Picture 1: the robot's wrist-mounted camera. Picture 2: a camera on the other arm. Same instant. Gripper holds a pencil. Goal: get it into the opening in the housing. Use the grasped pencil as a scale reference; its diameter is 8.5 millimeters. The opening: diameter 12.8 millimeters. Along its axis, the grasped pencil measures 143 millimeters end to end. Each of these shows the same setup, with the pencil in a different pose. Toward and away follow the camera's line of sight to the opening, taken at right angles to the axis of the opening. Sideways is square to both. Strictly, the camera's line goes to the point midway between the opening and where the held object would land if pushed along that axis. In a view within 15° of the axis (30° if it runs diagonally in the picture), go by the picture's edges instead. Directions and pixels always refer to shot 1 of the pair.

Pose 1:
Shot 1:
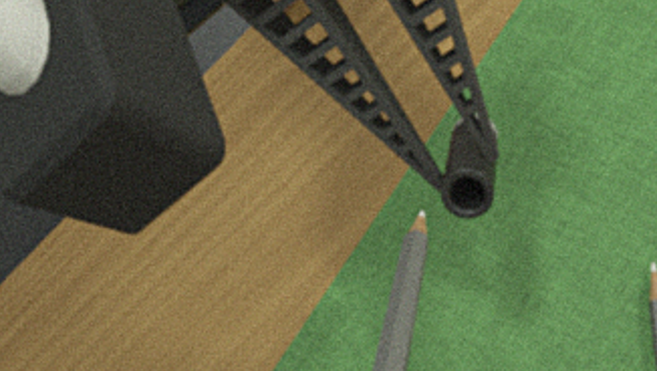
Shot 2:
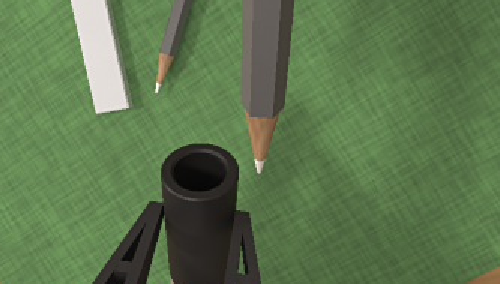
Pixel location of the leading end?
(422, 212)
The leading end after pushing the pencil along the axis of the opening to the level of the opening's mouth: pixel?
(424, 201)
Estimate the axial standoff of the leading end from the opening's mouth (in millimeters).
7.2 mm

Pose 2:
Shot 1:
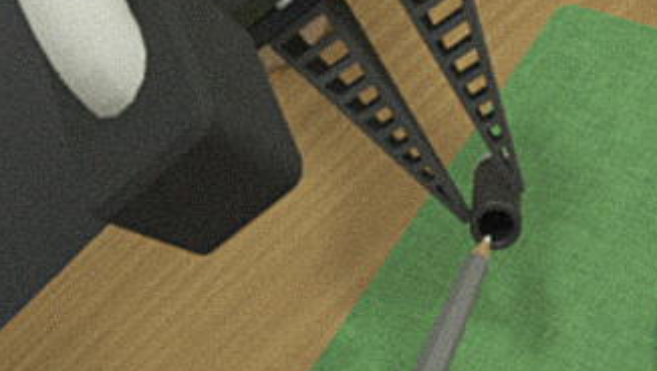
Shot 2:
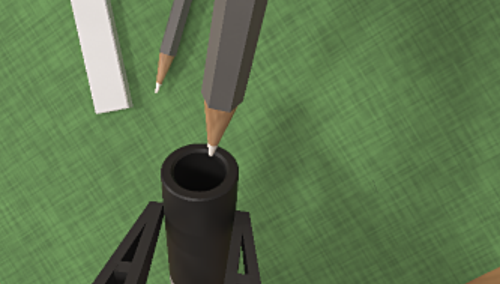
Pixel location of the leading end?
(488, 237)
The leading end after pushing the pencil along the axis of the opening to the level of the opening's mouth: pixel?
(488, 229)
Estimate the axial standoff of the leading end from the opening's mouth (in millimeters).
6.1 mm

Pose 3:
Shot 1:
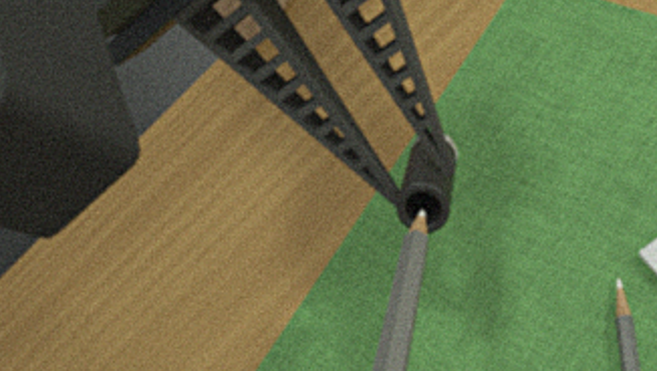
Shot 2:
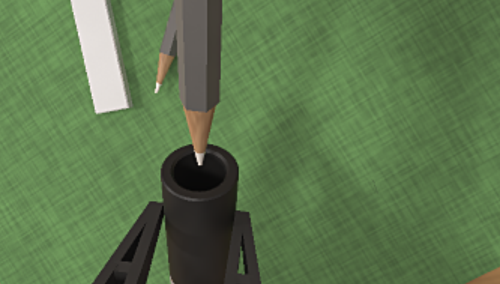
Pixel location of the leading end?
(422, 212)
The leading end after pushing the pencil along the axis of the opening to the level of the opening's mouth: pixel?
(422, 209)
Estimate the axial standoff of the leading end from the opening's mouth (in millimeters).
1.7 mm

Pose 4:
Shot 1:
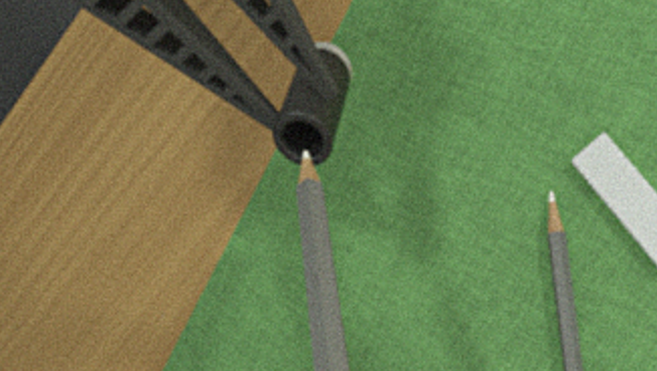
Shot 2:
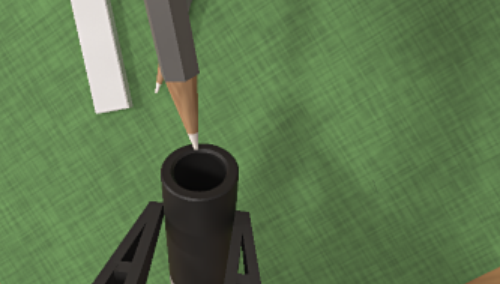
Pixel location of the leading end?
(305, 152)
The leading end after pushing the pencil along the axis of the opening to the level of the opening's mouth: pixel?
(308, 143)
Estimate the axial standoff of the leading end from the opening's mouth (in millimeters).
5.3 mm

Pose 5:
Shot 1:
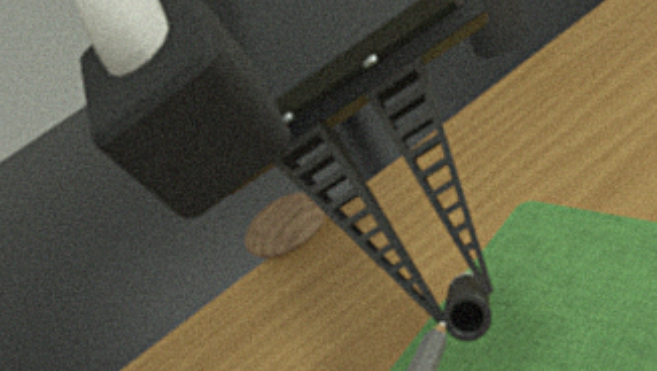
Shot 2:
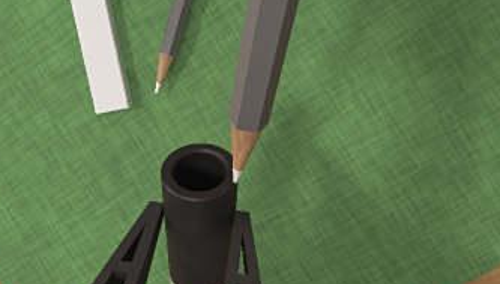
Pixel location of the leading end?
(442, 323)
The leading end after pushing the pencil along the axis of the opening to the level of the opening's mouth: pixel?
(442, 323)
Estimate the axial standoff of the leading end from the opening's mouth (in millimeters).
0.7 mm

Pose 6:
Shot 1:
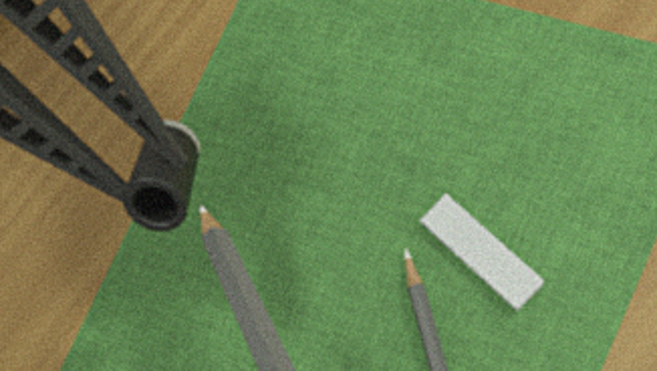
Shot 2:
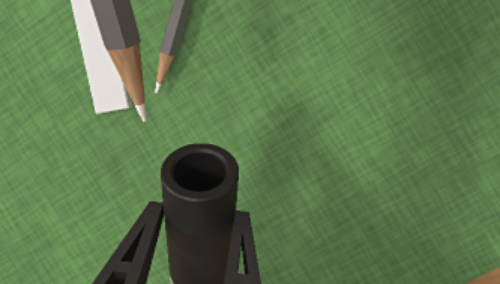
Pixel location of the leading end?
(201, 207)
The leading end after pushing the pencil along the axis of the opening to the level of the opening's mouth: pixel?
(203, 195)
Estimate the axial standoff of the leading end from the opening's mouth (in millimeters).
8.0 mm
